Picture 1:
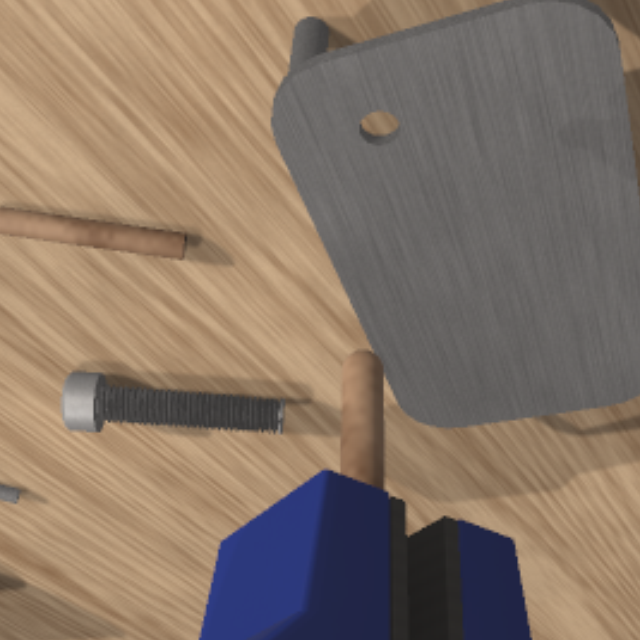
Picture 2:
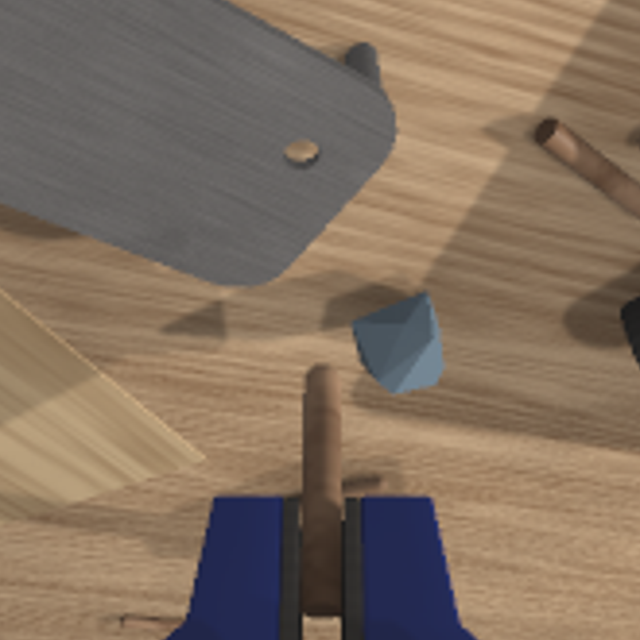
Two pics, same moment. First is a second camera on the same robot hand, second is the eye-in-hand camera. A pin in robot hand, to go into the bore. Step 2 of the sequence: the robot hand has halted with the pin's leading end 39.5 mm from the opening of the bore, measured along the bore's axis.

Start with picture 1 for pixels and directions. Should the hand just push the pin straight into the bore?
Not yet. Tilt the pin's back end 3° left and 3° closer to the camera, pivoting on its tip. Then push it straight in.
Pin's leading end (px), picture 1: (362, 354)
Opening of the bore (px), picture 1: (379, 128)
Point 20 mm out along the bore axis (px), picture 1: (372, 234)
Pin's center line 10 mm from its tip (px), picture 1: (362, 427)
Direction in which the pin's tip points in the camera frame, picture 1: [0.04, -0.88, 0.48]
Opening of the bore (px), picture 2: (301, 155)
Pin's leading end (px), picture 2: (322, 367)
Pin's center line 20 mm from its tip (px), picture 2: (321, 502)
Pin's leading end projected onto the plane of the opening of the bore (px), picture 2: (303, 155)
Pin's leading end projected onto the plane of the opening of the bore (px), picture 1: (377, 127)
